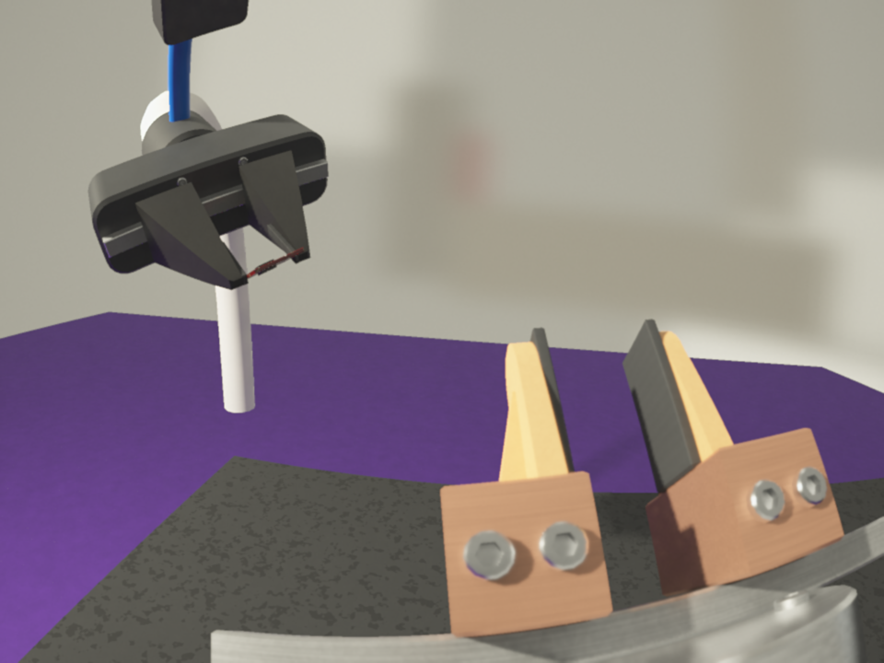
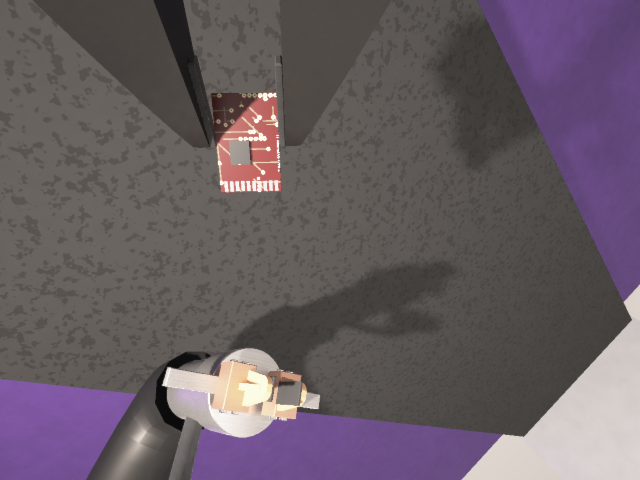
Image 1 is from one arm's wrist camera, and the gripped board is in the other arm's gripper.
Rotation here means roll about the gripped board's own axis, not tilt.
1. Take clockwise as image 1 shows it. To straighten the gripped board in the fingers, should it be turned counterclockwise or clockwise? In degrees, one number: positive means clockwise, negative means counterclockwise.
3
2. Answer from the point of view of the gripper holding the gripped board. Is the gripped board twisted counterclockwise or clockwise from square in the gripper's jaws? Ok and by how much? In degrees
clockwise, 3°
